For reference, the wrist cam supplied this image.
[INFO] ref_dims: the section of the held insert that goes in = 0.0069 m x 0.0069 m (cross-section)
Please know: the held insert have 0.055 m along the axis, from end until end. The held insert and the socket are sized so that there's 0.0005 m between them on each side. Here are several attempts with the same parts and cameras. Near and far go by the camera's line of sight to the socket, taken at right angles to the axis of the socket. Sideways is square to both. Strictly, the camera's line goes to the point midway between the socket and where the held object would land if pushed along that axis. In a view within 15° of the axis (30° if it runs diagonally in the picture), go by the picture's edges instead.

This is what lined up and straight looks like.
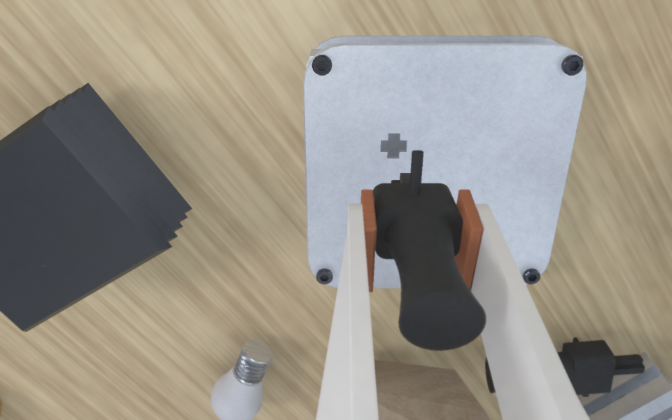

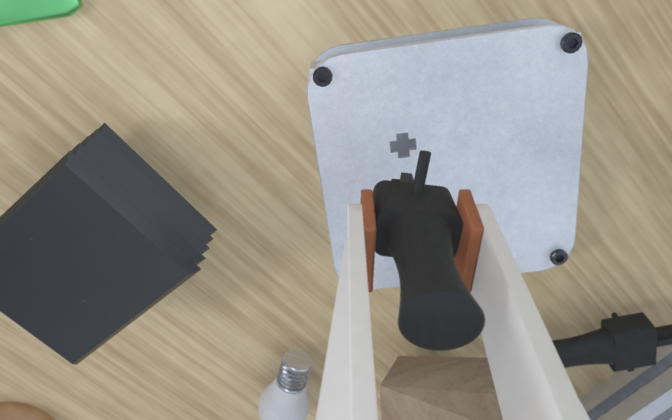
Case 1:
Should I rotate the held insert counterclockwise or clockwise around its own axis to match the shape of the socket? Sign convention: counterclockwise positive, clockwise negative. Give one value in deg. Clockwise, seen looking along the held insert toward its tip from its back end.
+14
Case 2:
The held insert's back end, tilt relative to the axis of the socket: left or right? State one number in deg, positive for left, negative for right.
0
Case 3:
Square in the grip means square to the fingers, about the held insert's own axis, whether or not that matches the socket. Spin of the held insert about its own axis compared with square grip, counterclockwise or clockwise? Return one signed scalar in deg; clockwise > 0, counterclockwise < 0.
+7
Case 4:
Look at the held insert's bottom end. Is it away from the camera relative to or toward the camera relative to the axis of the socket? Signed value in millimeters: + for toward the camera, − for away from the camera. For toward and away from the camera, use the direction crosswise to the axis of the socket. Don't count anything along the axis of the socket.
+1.6
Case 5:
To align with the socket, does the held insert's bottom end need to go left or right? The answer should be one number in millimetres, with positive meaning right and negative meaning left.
+2.8
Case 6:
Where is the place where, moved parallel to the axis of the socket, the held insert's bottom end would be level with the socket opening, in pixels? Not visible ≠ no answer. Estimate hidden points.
(392, 143)

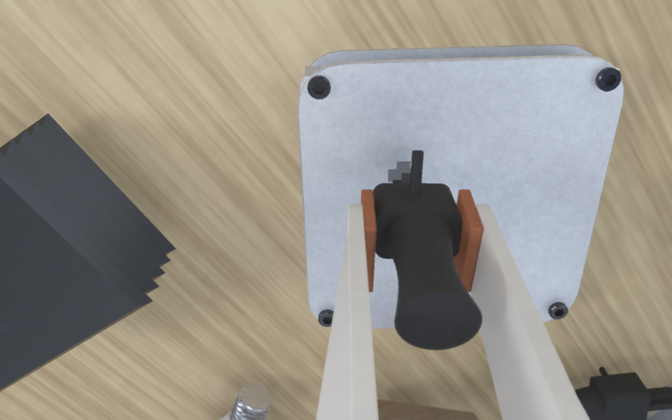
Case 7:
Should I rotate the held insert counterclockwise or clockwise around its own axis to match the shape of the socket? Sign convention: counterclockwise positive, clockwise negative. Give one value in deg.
+1
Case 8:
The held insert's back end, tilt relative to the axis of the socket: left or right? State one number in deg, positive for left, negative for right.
+2
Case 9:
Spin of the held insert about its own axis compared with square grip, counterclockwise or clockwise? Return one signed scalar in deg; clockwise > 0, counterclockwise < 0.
0
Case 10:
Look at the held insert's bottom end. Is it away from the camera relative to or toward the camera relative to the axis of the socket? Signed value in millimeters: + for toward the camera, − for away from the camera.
-0.1
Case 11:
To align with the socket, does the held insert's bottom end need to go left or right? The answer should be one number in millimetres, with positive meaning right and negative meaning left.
+0.1
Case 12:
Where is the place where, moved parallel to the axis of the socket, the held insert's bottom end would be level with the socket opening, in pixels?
(403, 175)

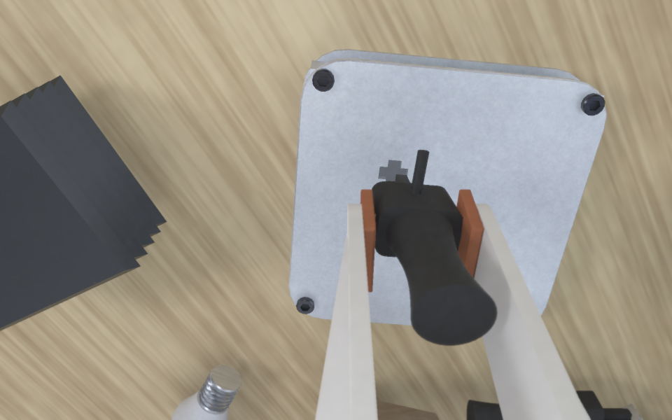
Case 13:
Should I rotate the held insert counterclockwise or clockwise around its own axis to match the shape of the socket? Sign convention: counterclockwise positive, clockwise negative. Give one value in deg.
+1
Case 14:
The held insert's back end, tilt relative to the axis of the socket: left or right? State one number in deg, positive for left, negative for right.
-4
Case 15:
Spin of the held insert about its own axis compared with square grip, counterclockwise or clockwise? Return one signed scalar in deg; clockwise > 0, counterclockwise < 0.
+6
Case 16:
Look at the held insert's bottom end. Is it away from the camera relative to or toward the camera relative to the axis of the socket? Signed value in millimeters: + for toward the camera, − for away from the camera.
+1.6
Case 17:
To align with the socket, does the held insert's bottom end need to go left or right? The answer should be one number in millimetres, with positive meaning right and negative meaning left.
-0.6
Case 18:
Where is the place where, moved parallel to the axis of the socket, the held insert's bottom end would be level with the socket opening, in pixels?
(394, 168)

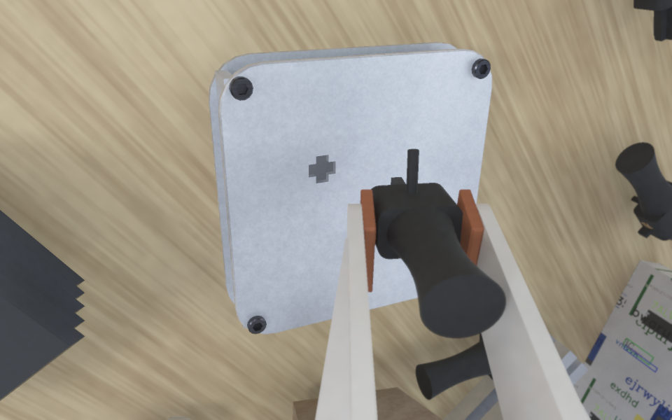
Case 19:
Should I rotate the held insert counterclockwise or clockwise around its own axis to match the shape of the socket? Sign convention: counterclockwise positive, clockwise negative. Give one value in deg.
-1
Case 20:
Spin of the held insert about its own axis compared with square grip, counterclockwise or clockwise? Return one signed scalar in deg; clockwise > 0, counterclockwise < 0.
-1
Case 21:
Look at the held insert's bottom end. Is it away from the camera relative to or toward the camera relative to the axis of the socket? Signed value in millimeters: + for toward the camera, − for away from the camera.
-9.3
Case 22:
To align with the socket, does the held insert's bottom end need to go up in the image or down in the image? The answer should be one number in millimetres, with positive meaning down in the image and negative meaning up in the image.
+8.4
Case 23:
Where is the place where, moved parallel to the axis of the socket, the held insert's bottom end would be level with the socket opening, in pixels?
(363, 164)

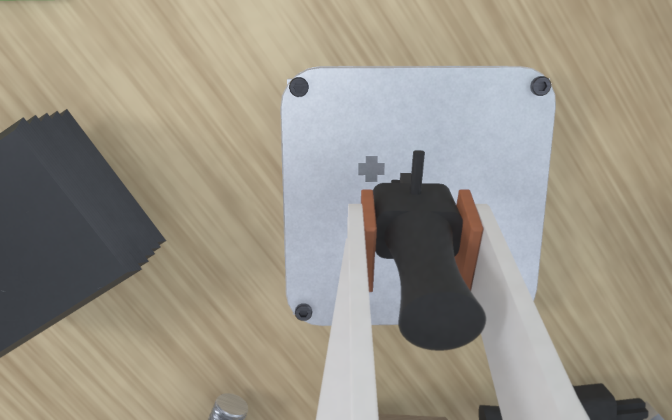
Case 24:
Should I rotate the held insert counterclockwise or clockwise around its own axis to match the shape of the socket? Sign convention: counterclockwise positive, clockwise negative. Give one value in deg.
+1
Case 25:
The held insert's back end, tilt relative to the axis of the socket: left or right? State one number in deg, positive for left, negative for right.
+2
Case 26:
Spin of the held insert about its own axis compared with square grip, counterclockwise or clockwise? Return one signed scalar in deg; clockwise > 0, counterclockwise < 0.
+1
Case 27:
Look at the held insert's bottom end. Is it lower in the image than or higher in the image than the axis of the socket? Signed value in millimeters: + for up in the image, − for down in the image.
+1.1
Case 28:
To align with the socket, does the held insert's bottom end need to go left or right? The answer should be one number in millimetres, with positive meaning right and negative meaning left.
-5.8
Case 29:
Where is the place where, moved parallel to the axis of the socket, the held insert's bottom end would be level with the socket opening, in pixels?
(391, 165)

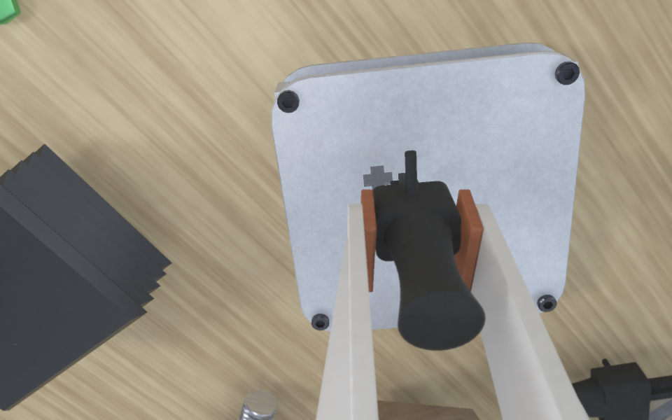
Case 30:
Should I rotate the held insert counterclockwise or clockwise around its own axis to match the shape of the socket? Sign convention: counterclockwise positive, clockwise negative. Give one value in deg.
+1
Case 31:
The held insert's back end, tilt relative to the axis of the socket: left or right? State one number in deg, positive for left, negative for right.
0
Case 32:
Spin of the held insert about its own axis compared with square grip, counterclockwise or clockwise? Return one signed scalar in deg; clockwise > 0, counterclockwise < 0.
-5
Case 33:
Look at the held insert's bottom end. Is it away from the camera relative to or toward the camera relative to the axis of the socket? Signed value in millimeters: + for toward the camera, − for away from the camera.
+1.6
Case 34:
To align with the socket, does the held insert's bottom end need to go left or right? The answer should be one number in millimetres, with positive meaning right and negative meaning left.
-6.2
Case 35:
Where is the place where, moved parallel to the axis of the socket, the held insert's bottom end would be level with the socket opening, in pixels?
(399, 168)

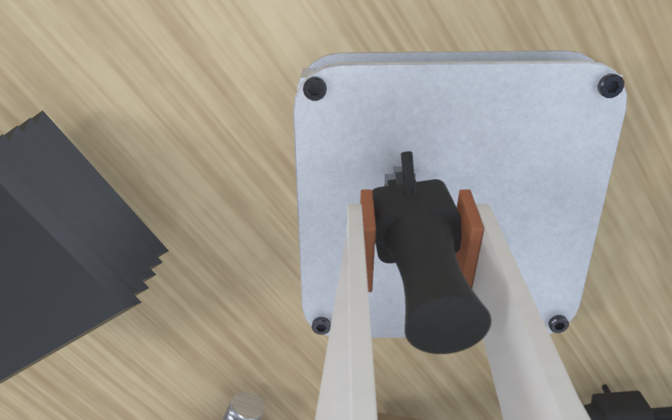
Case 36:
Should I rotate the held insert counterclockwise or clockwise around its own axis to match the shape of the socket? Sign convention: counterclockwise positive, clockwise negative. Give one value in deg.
-7
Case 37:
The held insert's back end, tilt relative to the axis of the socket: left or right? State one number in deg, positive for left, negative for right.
-1
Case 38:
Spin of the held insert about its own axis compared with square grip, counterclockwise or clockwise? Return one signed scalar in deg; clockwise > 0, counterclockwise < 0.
-8
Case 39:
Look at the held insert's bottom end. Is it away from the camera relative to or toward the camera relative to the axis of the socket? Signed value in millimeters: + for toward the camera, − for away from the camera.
+0.3
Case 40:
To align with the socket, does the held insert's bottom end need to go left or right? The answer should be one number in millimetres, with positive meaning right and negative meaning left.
-0.1
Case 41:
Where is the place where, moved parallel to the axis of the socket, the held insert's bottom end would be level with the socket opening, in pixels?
(400, 179)
